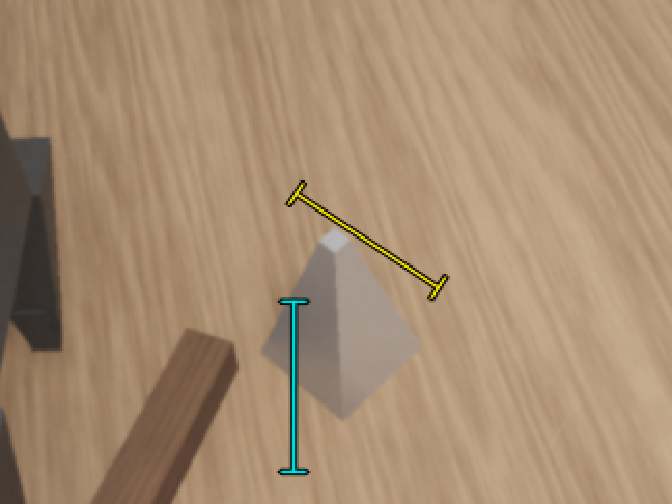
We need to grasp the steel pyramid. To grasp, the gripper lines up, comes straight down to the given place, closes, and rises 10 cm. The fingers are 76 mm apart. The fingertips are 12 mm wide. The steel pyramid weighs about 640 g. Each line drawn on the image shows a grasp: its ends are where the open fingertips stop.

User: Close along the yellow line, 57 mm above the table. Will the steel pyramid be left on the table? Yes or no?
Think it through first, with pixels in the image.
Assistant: Open fingertips: (296, 193) and (438, 287)
Way in: clear.
Between the pads: nothing. They close 4 mm to the side of it.
Answer: Yes
